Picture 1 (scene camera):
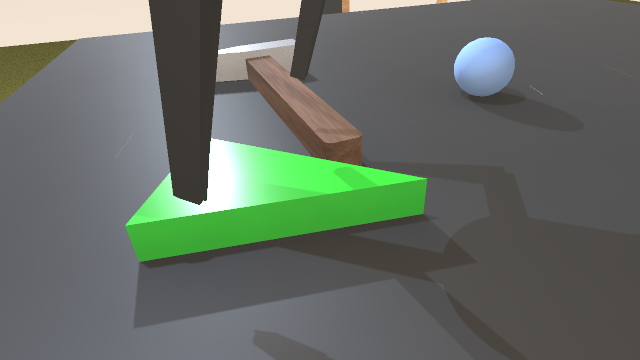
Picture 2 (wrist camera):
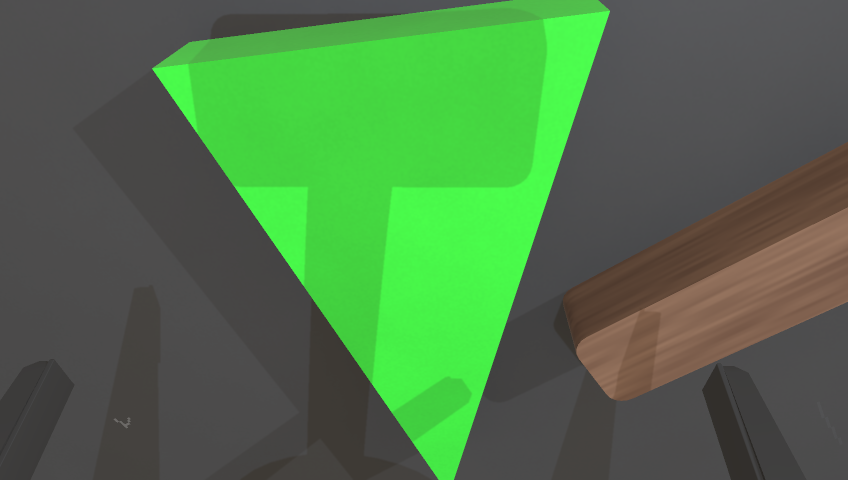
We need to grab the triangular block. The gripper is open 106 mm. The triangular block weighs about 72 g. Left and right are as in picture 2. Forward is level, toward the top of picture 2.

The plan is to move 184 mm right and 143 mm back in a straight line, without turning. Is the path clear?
Yes
